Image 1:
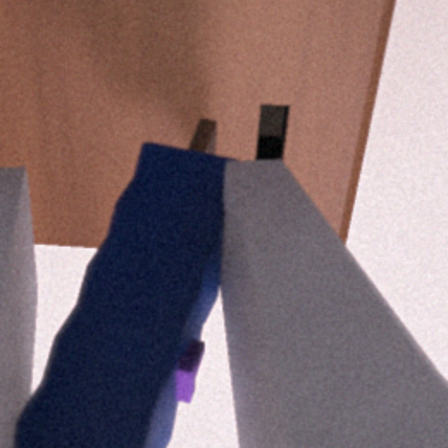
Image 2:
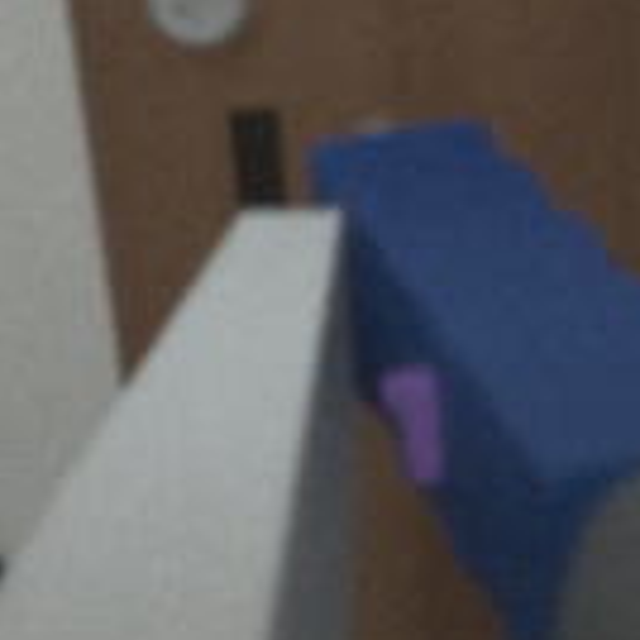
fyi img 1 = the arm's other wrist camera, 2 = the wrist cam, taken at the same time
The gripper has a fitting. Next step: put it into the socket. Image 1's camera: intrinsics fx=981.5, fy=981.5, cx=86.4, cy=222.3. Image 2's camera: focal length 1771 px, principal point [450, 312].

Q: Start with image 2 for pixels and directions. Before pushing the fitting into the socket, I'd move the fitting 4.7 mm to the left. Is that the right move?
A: No. Swing the fitting's rear end 11.8° to the left, pivoting on its tip. Then make that move, and guide it straight in.
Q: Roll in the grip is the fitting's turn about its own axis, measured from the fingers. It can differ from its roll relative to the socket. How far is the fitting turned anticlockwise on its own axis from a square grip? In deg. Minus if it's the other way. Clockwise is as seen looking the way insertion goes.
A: 0.5
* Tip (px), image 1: [208, 149]
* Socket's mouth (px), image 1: [271, 141]
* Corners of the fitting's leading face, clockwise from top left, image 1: [201, 116], [218, 119], [214, 180], [198, 176]
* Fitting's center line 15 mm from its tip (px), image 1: [150, 297]
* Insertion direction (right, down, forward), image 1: [0.14, -0.71, 0.69]
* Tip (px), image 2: [372, 190]
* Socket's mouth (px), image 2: [261, 187]
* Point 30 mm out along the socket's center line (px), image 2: [265, 604]
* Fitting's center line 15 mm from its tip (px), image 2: [484, 334]
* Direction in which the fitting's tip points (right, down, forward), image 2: [-0.30, -0.40, 0.87]
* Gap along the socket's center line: 1.3 mm
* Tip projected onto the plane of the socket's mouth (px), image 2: [370, 178]
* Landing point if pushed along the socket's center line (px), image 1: [208, 138]
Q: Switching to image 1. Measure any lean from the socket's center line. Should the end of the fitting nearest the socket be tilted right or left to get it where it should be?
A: left
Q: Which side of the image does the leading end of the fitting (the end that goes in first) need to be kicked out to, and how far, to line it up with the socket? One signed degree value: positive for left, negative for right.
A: 11.8°
